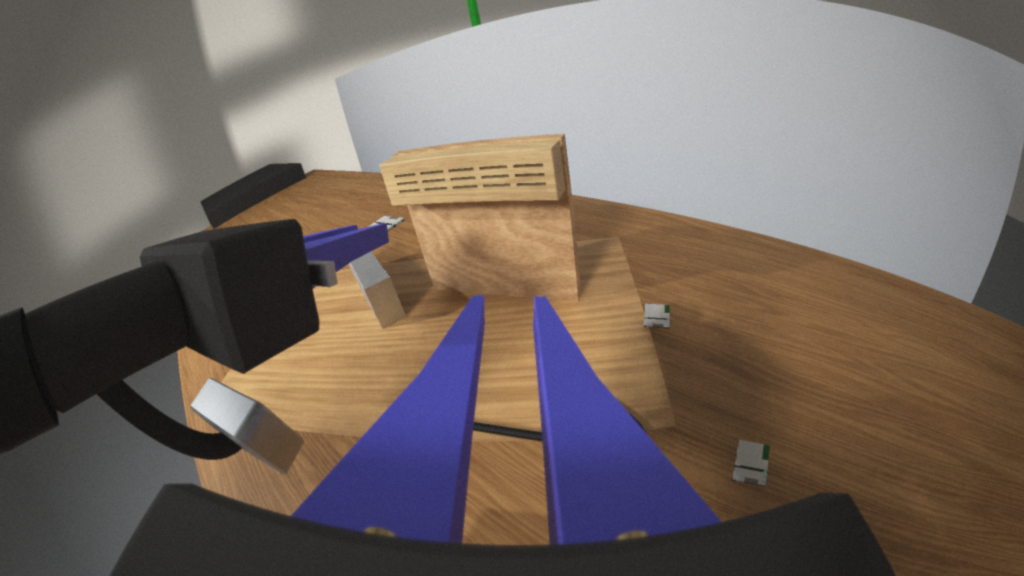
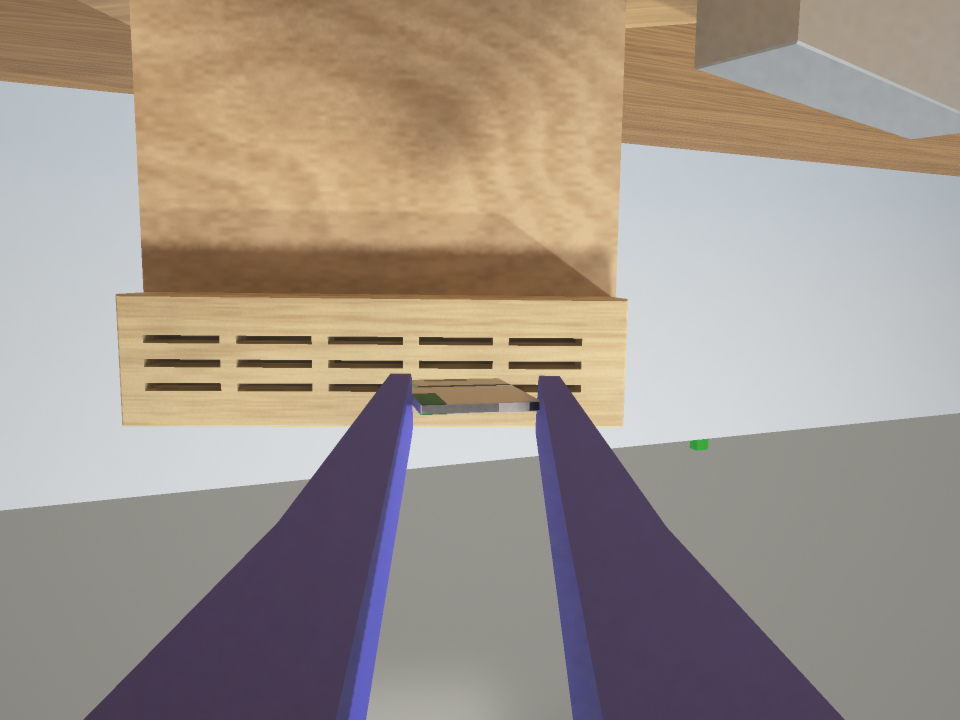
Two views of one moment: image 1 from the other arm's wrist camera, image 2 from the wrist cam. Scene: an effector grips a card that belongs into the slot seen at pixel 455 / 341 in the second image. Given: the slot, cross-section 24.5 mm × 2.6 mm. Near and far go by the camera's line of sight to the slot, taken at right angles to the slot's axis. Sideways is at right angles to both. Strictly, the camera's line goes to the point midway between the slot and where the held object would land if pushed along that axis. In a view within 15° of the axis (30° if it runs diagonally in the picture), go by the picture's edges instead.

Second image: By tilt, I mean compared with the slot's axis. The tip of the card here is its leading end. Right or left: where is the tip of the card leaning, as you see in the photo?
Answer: left
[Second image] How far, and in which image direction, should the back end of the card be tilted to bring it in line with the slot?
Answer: 12° to the left
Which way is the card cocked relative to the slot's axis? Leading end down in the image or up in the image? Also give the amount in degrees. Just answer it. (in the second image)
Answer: 0 deg
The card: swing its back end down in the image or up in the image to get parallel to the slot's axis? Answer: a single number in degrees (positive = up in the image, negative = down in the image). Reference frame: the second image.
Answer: 0
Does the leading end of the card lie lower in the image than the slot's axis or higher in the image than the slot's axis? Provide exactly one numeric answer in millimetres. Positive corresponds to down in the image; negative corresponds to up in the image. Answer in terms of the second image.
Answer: 3.8
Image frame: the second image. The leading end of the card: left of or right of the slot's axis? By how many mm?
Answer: left, 2.0 mm
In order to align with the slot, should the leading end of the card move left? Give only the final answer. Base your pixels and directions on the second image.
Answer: no
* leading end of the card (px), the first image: (394,218)
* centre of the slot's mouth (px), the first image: (435,188)
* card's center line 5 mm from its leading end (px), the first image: (389,221)
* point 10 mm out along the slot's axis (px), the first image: (430,193)
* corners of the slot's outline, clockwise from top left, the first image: (424,188), (447,186), (447,189), (424,191)
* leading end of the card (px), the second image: (449,383)
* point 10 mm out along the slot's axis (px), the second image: (456,344)
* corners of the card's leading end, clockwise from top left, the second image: (399,380), (498,378), (498,386), (399,388)
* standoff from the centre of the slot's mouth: 64.9 mm
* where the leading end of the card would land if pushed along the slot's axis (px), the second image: (449,352)
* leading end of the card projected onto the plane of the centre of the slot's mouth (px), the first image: (436,184)
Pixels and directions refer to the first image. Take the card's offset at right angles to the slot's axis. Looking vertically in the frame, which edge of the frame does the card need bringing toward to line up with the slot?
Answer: The bottom edge
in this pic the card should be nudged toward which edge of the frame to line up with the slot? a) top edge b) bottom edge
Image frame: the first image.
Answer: b
